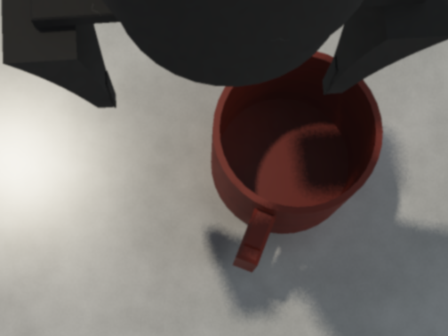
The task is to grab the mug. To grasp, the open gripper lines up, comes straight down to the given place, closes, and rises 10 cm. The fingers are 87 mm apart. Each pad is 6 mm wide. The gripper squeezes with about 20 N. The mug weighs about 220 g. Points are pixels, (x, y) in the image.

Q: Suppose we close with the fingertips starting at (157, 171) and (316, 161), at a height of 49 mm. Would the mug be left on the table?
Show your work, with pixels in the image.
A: Way in: clear.
The fingers overlap it by 31 mm from their tips.
Width at the pads: 5 mm
Once gripped, the pads press on it head-on.
Weight: about 220 g
Center of mass: (284, 160), 38 mm horizontally from the middle of where it's gripped
The pads can hold that.
Answer: No
